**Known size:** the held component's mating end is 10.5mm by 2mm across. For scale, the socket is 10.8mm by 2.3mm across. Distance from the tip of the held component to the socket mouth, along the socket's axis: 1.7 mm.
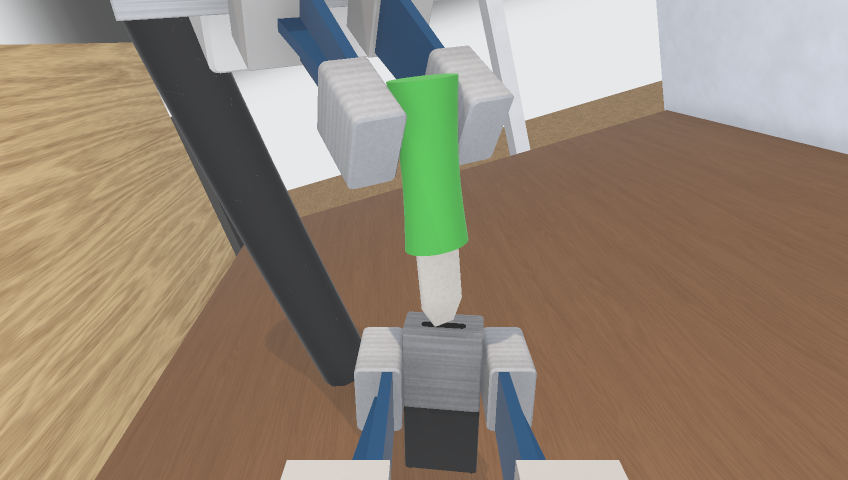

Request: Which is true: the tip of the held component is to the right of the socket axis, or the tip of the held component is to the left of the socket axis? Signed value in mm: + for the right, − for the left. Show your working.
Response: Tip at (443, 322), socket at (443, 325)
Gap along the axis ≈ 1.7 mm
Pushed straight in, it lands at (443, 328)
Its miss has a component of 0.1 px to the right
Scale that way ≈ 4.2 px/mm
Offset = 0.1 / 4.2 = 0.0 mm
=> 0.0
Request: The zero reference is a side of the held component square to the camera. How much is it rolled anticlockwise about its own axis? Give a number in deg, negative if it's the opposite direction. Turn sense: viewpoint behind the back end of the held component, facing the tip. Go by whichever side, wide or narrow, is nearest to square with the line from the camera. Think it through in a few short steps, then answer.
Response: Across its tip, its midline runs from (434, 325) to (453, 318)
Square to the camera, that would run from (432, 323) to (455, 321)
So it's rolled about 29° anticlockwise
=> 29
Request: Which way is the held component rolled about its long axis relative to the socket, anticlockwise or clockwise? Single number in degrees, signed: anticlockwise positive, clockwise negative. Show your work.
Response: Across its tip, its midline runs from (434, 325) to (453, 318)
Matched to the socket, that would run from (432, 322) to (455, 322)
So it's rolled about 36° anticlockwise
=> 36
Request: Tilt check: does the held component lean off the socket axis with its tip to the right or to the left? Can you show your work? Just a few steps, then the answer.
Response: Tip at (443, 322)
50 mm back along its center line: (425, 104)
If it were straight, that would be at (446, 103)
The difference has a component of 21.5 px to the left
At about 5.1 px/mm, that's 21.5 / 5.1 = 4.2 mm
Its back end leans asin(4.2 / 50) = 5° that way, so its tip points to the right
=> right
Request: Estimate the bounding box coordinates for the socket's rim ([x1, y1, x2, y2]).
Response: [421, 321, 466, 329]
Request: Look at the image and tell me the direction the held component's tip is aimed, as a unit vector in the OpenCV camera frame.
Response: [0.09, 0.92, 0.38]
